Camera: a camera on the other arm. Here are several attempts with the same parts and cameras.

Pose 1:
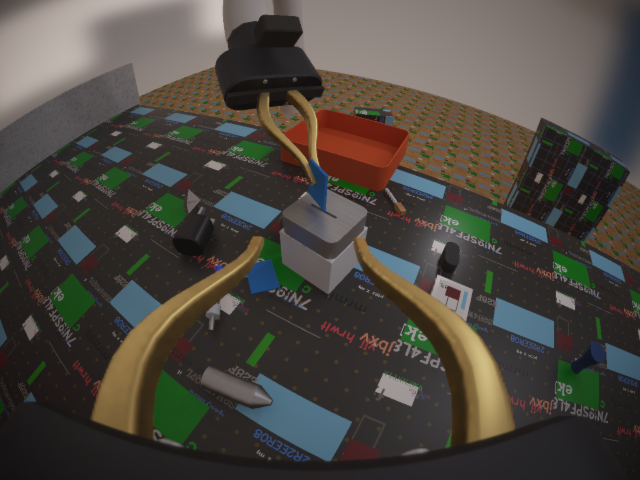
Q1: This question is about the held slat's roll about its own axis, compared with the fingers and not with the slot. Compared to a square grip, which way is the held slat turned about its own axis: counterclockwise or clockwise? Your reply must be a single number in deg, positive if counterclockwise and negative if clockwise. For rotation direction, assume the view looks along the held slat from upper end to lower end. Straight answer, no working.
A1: 0
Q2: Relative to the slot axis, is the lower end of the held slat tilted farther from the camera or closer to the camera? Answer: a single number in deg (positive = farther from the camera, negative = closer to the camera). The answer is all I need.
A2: 1
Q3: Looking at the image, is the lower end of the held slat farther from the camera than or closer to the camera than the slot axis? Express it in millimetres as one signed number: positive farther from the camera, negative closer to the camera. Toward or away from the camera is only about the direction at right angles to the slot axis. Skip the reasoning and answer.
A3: 7.5
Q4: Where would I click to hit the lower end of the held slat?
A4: (316, 201)

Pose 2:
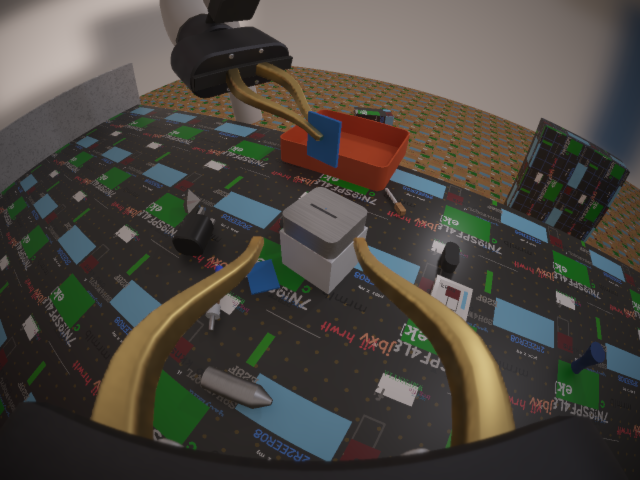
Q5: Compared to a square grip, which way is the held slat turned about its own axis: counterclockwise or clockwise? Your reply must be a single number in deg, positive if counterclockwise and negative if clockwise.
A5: 6
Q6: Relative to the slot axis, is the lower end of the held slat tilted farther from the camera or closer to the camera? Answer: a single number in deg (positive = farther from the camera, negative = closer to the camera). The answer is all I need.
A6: 0
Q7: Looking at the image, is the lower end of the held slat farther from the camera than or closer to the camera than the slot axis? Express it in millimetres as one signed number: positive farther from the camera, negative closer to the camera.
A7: -3.9
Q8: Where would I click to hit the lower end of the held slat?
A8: (321, 160)

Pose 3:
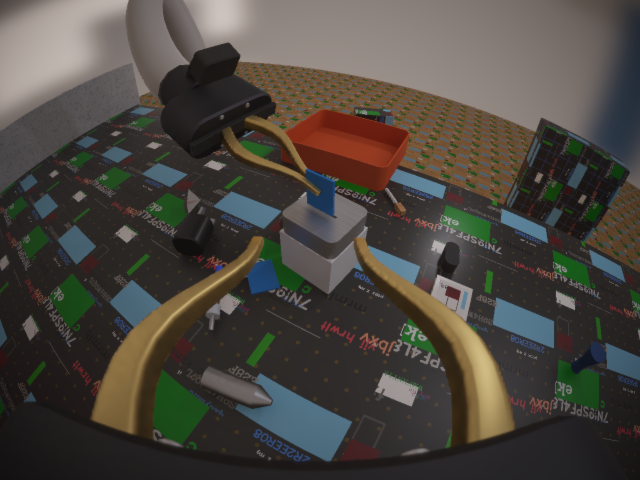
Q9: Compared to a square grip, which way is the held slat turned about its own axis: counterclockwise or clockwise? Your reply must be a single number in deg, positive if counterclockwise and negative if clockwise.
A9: 0
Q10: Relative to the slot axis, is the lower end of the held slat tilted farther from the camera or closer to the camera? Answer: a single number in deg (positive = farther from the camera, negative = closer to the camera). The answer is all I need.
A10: 3
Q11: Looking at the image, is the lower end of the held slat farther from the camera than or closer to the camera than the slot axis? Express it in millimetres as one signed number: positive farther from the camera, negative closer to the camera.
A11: -1.3
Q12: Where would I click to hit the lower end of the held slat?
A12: (320, 209)

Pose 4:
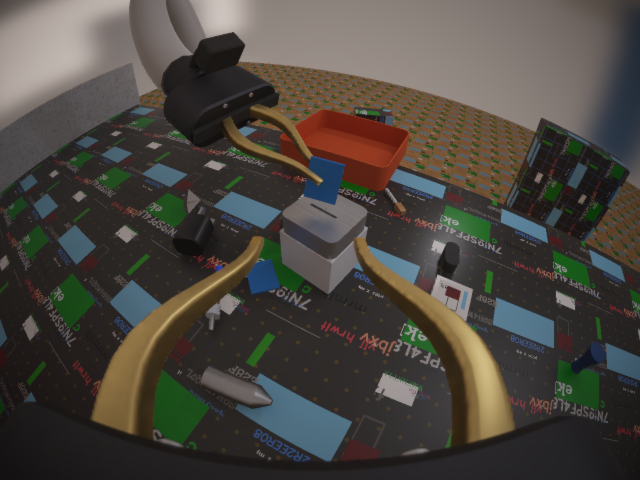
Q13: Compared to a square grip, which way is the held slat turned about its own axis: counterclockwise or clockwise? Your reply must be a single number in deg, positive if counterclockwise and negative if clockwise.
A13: 24
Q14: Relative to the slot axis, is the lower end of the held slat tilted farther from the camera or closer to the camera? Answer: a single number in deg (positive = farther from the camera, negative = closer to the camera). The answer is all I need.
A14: -11
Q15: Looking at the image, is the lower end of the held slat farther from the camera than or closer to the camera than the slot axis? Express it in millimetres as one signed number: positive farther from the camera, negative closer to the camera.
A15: 0.4
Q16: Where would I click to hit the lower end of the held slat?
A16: (319, 200)

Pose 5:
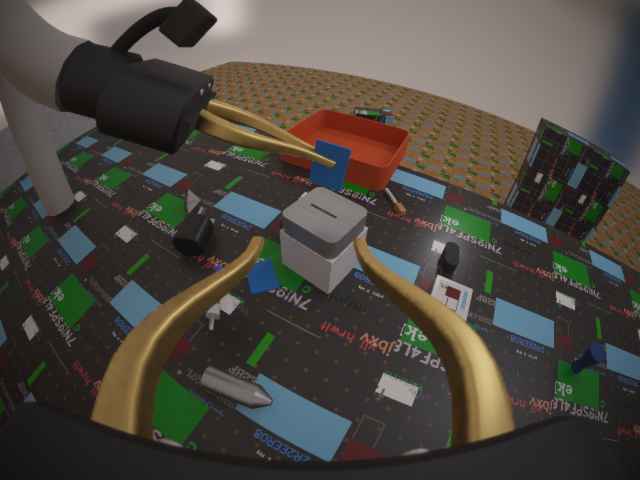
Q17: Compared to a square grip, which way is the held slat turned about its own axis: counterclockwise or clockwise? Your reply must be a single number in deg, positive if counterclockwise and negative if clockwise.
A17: -31
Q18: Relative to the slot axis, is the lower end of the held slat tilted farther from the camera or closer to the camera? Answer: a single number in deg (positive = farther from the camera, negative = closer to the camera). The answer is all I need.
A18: -10
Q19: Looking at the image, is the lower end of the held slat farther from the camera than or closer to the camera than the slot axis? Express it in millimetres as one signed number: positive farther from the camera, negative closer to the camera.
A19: 0.0
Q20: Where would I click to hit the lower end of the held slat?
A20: (324, 186)

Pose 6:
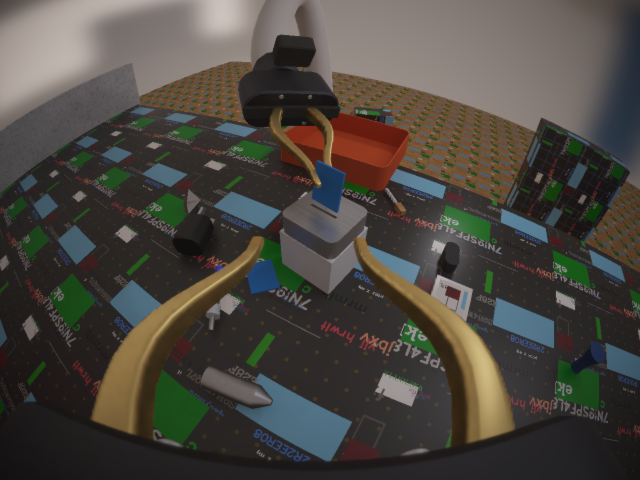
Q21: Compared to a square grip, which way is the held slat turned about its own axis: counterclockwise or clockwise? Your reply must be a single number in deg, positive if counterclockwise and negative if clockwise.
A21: 28
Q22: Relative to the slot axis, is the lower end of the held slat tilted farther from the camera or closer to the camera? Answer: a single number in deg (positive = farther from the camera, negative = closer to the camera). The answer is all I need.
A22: -6
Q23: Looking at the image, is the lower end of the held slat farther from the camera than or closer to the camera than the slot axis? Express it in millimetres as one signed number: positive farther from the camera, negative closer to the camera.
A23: -2.9
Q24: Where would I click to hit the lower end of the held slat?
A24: (324, 205)
